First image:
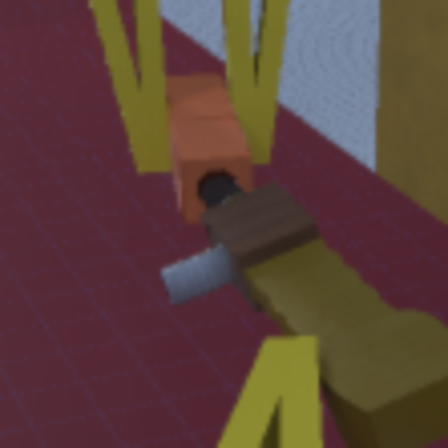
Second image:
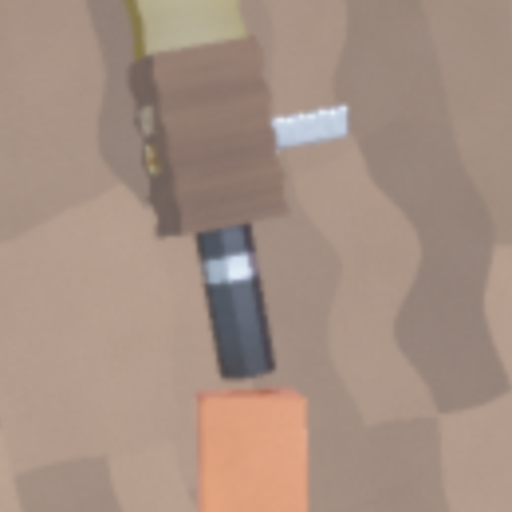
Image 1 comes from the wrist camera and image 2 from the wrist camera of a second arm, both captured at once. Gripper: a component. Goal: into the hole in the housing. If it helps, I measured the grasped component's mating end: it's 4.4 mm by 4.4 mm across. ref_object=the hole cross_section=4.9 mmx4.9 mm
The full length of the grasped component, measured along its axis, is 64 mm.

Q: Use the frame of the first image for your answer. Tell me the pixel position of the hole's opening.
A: (217, 189)
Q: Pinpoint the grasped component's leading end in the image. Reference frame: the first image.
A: (218, 193)
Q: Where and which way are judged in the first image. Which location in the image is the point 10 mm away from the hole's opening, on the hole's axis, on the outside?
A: (226, 219)
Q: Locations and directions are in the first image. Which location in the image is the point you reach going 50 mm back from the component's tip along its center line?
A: (364, 351)
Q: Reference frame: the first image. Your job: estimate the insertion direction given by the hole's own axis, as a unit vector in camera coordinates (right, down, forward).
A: [-0.10, -0.33, 0.94]
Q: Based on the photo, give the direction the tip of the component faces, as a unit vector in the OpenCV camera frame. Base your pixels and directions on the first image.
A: [-0.25, -0.26, 0.93]
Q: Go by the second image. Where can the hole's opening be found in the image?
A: (248, 392)
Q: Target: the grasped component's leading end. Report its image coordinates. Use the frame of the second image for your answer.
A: (248, 375)
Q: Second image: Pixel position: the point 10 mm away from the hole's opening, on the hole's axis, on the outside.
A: (246, 273)
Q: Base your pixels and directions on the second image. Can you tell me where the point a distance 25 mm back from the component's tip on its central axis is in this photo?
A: (195, 77)
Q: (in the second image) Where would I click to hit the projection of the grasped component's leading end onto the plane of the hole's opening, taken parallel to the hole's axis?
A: (248, 392)
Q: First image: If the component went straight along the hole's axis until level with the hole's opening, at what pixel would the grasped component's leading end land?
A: (217, 188)
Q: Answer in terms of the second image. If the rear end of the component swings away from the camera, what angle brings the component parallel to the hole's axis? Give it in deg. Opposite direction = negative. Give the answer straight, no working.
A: 4
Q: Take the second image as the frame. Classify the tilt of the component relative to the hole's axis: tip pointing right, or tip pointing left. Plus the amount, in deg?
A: right, 9 degrees
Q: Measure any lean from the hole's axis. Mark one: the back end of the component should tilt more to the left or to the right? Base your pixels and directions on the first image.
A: left
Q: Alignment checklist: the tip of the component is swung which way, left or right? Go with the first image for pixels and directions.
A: left
